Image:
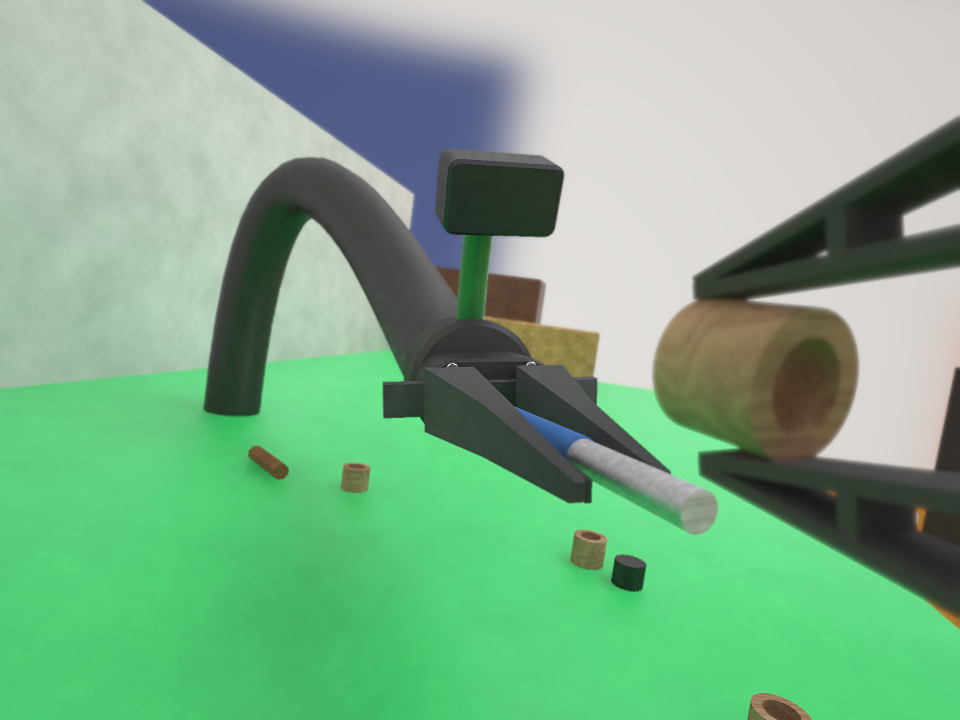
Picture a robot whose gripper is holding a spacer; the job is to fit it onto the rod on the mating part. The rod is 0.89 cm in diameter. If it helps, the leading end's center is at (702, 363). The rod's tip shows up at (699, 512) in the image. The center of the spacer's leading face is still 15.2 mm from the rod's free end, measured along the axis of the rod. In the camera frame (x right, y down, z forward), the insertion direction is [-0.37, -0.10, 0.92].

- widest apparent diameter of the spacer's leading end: 133 px
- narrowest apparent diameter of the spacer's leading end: 95 px
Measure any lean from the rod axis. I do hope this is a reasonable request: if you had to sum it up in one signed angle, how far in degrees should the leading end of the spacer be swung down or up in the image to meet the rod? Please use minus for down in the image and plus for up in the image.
-2.4°
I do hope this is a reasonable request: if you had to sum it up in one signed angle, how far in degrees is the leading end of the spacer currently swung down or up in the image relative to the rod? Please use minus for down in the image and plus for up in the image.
+2.4°
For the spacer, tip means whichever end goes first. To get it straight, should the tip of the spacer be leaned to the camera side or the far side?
Lean it 4.6° to the far side.
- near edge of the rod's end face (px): (682, 507)
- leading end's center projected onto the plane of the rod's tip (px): (640, 354)
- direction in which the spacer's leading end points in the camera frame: [-0.43, -0.17, 0.89]
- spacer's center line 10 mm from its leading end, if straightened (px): (756, 371)
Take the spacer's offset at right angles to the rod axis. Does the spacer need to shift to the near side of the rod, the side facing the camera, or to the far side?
far
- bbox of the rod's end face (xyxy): [681, 489, 718, 535]
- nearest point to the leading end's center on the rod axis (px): (765, 543)
